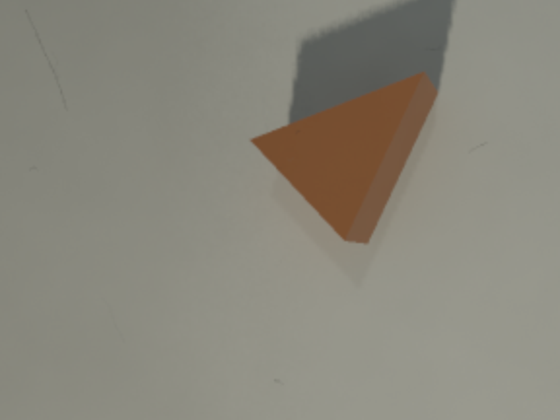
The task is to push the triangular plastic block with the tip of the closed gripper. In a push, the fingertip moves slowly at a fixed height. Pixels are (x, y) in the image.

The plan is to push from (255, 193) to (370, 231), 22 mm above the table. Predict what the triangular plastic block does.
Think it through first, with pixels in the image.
In the image, it goes mostly right.
The center of mass is at (352, 157). Projected to the push's height, it's at (344, 152).
The push's line passes below the center of mass.
Pushing right, below the center of mass, turns it counterclockwise.
Answer: It slides, and turns counterclockwise by about 25° (seen from above).
